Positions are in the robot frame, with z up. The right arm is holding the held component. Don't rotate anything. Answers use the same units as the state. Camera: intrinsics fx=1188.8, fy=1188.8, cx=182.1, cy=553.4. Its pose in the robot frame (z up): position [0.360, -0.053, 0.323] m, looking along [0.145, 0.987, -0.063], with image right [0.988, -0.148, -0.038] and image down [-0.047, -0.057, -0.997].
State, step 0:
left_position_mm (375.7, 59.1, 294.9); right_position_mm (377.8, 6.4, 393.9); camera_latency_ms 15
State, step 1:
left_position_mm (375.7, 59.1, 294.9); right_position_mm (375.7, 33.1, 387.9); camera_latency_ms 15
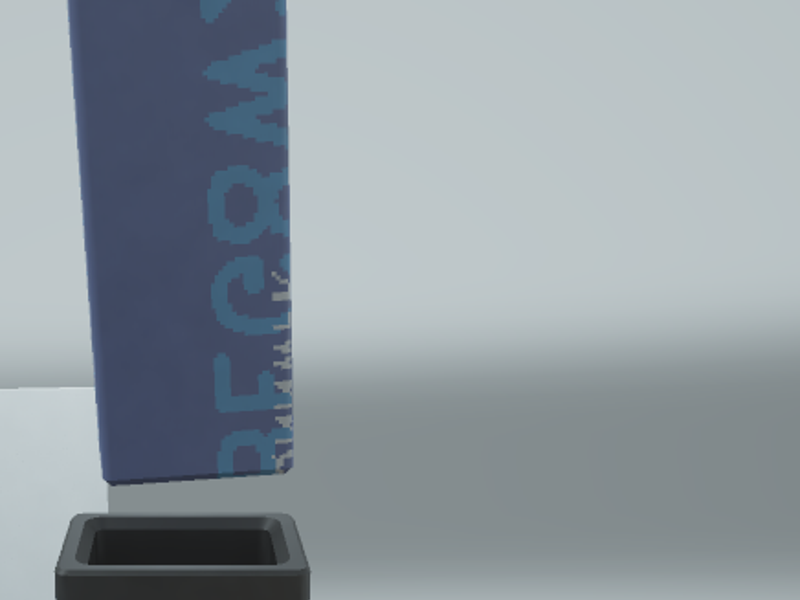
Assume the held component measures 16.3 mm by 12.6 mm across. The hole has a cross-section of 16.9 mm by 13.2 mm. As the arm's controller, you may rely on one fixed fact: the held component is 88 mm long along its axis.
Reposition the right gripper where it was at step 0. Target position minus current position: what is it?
(2.1, -26.7, 6.0)
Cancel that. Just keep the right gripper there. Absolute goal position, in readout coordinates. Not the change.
(375.7, 33.1, 387.9)
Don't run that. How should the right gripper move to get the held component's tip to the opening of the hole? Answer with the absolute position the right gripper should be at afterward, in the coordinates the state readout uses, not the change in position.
(375.0, 36.5, 381.0)
